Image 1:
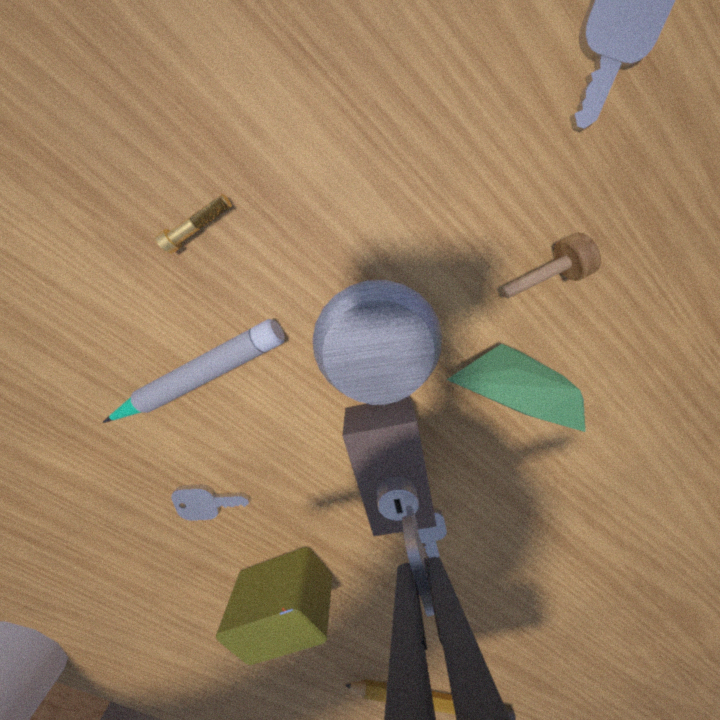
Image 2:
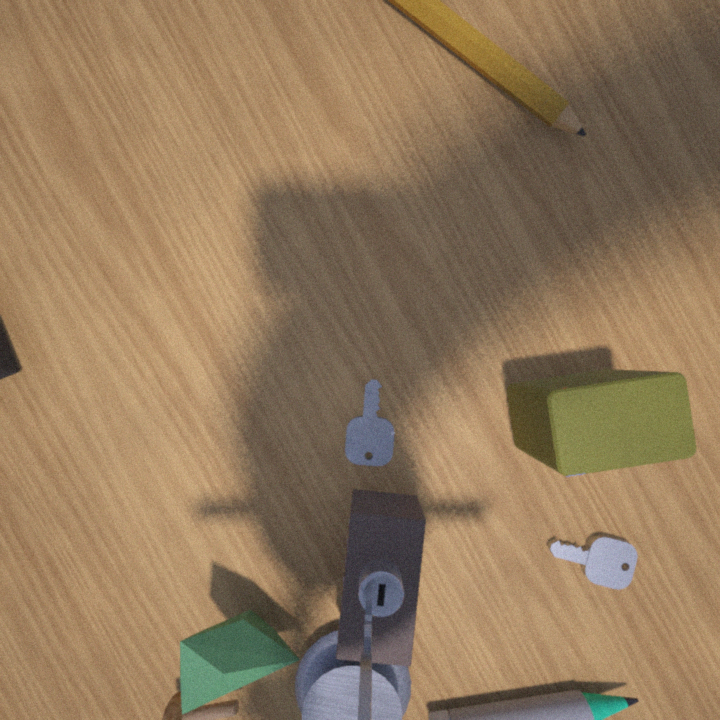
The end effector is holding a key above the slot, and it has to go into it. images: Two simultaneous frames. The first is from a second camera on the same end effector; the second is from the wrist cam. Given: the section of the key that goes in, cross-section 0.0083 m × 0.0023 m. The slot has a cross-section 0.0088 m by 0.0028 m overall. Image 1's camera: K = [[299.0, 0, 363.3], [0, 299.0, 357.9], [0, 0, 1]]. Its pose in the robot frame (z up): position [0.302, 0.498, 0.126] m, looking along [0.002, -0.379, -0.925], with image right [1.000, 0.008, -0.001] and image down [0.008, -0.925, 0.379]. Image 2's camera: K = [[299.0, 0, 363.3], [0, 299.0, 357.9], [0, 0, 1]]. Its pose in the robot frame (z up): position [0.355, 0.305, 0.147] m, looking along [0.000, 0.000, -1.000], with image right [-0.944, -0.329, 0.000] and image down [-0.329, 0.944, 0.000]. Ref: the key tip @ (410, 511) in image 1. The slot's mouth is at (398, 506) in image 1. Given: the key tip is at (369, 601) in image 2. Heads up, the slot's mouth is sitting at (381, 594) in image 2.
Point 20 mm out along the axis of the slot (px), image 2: (385, 643)
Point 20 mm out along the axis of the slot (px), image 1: (404, 551)
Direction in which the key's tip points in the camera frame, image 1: [0.07, -0.02, 1.00]
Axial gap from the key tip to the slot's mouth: 3.6 mm

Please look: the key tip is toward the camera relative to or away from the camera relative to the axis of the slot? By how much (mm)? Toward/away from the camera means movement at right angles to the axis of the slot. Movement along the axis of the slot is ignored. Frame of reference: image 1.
Toward, 0.3 mm
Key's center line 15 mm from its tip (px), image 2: (367, 651)
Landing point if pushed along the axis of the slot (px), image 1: (409, 504)
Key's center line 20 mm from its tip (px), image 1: (415, 541)

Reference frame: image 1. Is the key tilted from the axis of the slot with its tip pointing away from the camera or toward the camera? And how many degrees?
Away, 22°

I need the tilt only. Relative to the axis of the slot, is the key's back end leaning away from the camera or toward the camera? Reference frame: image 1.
Toward
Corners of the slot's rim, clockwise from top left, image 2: (378, 583), (386, 584), (383, 606), (376, 605)
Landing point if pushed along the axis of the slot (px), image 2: (368, 593)

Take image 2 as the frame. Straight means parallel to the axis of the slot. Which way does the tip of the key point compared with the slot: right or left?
Right
